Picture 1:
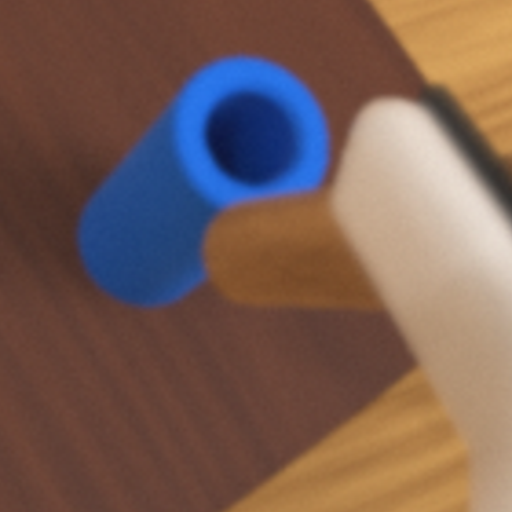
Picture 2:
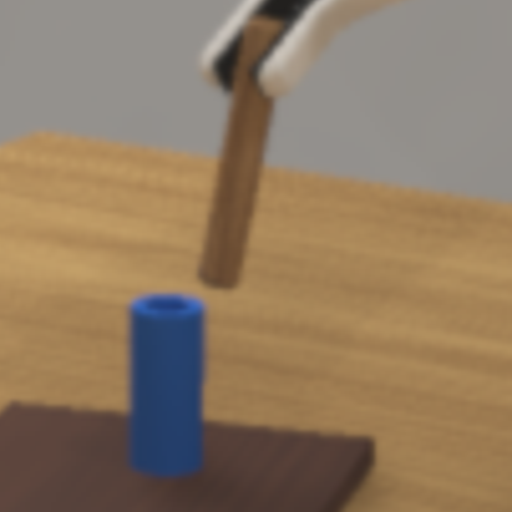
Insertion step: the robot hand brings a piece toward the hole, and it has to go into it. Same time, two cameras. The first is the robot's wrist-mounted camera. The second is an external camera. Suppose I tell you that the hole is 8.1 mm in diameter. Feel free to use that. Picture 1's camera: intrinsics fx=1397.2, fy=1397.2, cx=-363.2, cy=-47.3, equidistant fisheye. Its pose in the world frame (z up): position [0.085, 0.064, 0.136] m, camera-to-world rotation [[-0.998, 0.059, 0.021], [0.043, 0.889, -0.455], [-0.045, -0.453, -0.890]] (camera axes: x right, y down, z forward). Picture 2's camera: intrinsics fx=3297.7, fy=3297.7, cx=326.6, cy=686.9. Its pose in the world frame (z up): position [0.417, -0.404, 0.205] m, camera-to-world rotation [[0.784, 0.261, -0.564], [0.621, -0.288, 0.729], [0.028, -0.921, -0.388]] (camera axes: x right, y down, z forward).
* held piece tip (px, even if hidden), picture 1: (244, 252)
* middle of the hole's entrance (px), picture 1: (253, 134)
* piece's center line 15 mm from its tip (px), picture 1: (325, 247)
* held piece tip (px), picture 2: (216, 287)
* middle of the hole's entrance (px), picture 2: (167, 303)
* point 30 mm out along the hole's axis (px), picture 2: (169, 140)
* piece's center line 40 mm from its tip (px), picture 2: (259, 68)
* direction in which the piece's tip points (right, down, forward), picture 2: [-0.20, 0.96, 0.21]
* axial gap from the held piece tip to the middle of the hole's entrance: 1.8 mm
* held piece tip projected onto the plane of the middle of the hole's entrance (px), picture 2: (216, 296)
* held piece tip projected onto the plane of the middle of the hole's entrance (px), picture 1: (236, 258)
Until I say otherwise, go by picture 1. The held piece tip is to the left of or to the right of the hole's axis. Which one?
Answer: left
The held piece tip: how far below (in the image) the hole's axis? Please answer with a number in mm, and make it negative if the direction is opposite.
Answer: 9.9
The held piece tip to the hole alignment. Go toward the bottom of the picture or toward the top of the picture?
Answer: up
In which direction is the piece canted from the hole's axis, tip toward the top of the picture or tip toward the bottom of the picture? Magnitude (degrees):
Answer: up, 14°
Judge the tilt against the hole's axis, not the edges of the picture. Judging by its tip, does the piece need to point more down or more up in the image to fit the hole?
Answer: down
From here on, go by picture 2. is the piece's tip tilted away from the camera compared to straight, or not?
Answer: no
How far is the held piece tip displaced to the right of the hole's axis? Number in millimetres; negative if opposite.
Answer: 8.9
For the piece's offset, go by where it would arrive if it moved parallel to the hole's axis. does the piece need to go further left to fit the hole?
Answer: yes
